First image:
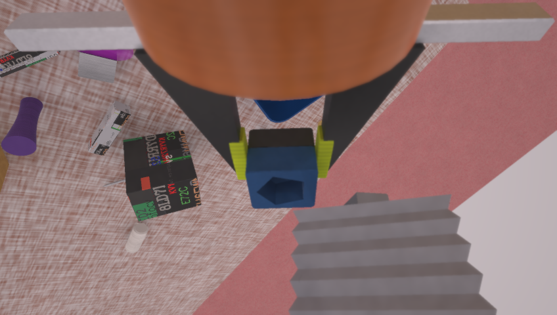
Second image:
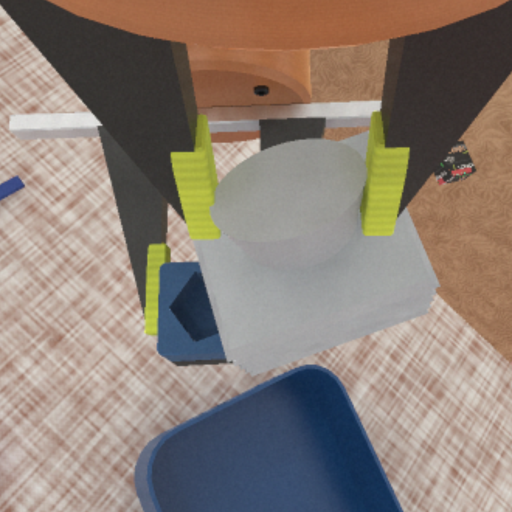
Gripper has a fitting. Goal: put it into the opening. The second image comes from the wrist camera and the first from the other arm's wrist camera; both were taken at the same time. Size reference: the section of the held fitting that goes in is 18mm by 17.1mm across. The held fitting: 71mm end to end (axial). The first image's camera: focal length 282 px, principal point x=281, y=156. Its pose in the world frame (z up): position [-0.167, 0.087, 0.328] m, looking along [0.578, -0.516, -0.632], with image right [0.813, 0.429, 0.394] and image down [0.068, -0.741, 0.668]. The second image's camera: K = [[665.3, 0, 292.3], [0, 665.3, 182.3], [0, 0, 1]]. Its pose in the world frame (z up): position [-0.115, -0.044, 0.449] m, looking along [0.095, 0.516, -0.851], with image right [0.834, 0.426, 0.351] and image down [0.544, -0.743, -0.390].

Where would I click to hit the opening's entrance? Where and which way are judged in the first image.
x=282, y=191
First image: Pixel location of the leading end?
x=366, y=203
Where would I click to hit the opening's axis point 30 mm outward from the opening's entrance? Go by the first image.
x=283, y=265
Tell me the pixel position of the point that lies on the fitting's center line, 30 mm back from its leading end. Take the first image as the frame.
x=379, y=287
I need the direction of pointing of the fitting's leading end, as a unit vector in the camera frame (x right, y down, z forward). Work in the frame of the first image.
[0.06, -0.75, 0.65]
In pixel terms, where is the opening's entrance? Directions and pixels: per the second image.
x=206, y=305
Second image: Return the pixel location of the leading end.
x=317, y=282
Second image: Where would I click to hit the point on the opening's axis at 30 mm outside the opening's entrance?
x=187, y=279
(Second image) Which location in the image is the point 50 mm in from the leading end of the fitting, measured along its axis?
x=300, y=226
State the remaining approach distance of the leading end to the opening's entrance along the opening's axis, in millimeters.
8.5 mm
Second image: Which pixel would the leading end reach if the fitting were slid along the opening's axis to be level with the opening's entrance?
x=317, y=289
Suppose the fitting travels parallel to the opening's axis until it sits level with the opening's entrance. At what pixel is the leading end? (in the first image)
x=362, y=185
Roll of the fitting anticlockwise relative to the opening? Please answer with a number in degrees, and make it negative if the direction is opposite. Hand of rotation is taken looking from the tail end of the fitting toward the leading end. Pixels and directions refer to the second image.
+16
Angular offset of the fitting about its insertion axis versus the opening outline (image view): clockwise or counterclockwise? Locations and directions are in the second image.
counterclockwise
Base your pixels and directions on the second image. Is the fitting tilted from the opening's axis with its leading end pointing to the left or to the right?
Right
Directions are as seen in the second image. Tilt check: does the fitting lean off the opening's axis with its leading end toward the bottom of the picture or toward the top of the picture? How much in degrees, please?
Up, 1°
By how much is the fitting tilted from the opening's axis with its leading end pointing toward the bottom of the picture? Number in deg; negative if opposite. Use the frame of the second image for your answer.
-1
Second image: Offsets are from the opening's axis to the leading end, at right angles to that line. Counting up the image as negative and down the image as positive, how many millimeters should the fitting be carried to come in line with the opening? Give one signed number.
+4.3 mm
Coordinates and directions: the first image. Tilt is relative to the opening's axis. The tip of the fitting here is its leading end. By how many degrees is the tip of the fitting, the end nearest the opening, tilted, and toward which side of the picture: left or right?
4° to the right
